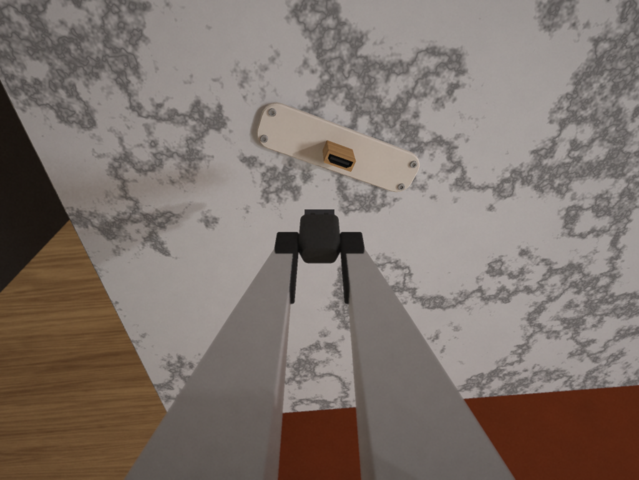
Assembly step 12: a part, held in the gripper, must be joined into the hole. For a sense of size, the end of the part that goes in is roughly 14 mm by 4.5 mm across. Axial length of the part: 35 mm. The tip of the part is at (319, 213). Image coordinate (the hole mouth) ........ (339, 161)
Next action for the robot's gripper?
Turn the part 21° clockwise, as seen from its rear end. Move the part 13.9 mm right and 6.3 mm to the near side. Then slide it straight in.
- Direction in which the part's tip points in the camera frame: [0.00, -0.54, 0.84]
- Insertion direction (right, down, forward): [-0.04, -0.56, 0.83]
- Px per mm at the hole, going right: 1.8
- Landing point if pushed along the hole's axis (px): (316, 175)
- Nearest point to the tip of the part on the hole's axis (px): (347, 197)
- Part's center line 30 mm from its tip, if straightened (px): (322, 249)
